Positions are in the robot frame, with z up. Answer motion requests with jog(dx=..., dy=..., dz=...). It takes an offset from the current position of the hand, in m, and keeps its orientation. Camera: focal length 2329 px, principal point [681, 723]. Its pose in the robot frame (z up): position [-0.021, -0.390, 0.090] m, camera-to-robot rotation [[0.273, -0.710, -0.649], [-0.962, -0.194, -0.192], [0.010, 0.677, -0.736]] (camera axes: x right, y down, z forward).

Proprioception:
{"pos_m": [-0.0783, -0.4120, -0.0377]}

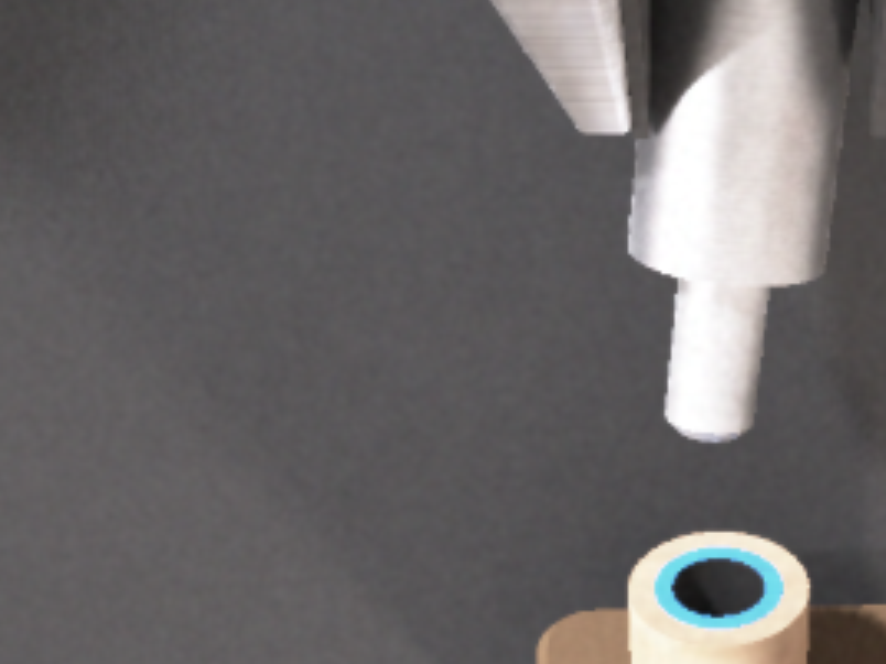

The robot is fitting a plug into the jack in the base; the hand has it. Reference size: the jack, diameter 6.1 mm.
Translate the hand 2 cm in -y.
jog(dx=0.0000, dy=-0.0200, dz=0.0000)
